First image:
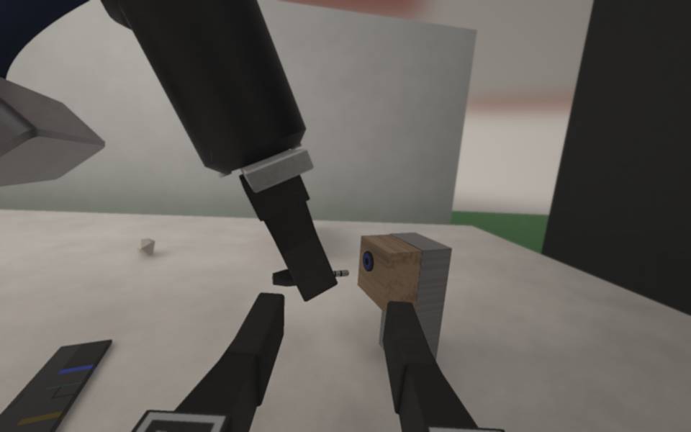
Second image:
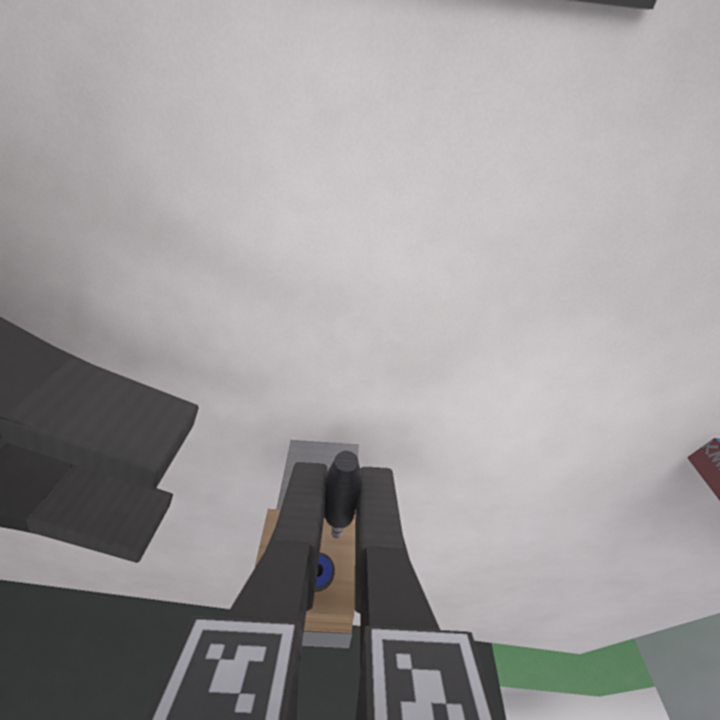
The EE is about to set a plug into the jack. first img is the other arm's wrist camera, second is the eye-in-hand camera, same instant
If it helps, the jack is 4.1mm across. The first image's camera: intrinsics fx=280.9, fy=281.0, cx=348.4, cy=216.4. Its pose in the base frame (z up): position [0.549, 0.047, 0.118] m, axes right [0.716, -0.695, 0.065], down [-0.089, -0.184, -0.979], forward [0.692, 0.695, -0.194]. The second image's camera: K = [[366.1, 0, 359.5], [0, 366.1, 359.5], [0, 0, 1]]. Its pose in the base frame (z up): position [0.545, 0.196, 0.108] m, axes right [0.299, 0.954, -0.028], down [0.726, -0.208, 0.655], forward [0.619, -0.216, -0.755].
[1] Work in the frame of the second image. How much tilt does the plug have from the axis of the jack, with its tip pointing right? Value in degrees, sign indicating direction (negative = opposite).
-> -1.6
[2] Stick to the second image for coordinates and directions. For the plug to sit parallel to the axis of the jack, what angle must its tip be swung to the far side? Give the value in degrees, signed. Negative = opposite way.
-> -0.5
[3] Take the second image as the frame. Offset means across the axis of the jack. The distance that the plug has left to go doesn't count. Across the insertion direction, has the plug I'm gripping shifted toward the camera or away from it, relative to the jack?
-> It has shifted away from the camera.
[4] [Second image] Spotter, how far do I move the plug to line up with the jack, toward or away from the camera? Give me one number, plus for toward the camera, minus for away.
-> +8 mm
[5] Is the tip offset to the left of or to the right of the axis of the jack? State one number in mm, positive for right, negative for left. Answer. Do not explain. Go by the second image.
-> +6
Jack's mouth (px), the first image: (366, 261)
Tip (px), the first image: (348, 272)
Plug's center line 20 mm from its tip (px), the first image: (313, 275)
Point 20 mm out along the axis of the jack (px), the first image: (332, 264)
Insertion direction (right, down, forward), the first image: [0.92, -0.02, 0.39]
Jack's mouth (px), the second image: (317, 570)
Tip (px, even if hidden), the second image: (336, 533)
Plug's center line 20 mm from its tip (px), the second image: (340, 503)
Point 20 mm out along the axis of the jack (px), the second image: (317, 543)
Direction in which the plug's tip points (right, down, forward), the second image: [-0.10, 0.75, 0.66]
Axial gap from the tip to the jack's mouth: 8 mm
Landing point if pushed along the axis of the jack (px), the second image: (335, 544)
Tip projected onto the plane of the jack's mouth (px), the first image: (361, 271)
